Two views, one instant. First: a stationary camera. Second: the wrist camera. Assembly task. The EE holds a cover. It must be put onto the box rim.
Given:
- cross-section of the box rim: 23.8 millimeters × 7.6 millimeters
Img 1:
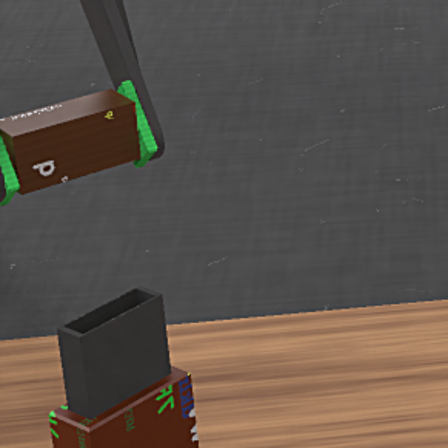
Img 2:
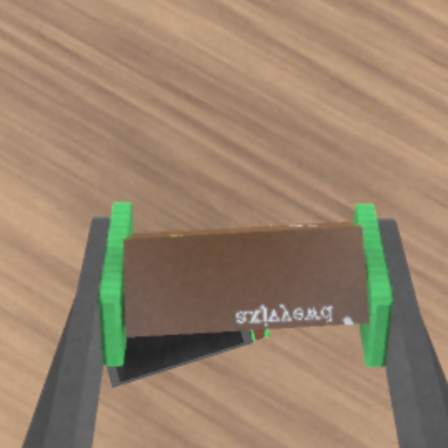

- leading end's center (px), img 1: (71, 169)
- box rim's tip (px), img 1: (110, 310)
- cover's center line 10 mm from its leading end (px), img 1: (65, 125)
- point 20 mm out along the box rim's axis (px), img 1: (99, 230)
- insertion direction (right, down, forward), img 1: [0.00, 0.93, 0.36]
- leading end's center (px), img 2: (242, 270)
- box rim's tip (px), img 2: (176, 341)
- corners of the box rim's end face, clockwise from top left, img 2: (99, 340), (239, 296), (253, 343), (112, 388)
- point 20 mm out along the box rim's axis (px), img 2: (170, 364)
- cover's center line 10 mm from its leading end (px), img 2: (244, 278)
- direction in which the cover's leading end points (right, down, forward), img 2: [-0.01, 0.20, 0.98]
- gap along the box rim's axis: 43 mm
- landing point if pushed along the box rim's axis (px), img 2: (237, 248)
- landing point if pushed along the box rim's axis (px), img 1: (95, 350)
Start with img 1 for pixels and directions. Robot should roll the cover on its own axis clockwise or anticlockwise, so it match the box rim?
anticlockwise
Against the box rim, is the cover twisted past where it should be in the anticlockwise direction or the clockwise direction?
clockwise
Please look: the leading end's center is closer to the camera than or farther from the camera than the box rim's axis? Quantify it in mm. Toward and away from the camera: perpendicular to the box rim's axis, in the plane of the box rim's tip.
closer, 17 mm
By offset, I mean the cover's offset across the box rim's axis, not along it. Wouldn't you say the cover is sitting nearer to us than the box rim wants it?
Yes
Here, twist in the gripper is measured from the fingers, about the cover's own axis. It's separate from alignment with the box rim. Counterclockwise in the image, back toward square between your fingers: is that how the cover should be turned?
No
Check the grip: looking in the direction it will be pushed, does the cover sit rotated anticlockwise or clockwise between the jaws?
It sits rotated anticlockwise between the jaws.
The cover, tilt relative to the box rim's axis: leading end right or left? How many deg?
0°
